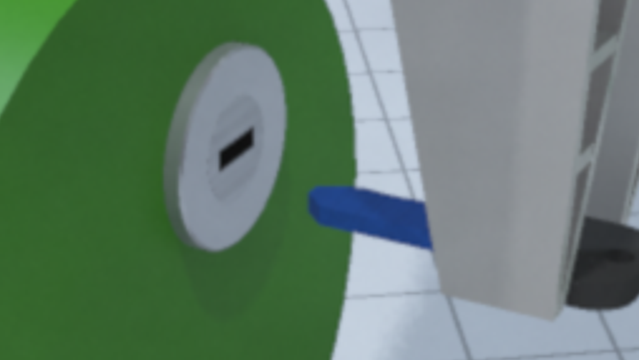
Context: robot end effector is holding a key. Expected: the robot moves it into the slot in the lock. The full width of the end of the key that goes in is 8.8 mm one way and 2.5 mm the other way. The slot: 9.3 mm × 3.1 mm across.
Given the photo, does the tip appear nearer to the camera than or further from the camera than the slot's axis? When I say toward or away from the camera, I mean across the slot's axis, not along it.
nearer

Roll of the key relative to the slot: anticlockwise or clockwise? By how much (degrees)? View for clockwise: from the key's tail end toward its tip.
clockwise, 4°

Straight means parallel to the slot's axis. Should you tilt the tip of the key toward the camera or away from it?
away

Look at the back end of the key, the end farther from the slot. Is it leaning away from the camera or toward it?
Away

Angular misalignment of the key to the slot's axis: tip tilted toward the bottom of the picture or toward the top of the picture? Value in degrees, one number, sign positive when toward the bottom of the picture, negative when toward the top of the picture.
-1

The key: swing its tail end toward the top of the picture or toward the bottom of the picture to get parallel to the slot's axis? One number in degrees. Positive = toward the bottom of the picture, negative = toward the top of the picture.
-1

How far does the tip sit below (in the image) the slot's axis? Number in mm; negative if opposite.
+4.1

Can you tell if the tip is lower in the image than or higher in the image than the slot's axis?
lower
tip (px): (312, 198)
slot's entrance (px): (236, 149)
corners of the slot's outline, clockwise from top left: (218, 151), (253, 125), (253, 146), (218, 172)
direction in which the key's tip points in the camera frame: [-0.93, -0.20, 0.32]
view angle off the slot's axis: 62°
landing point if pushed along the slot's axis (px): (200, 173)
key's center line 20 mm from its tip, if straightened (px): (455, 229)
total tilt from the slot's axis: 3°
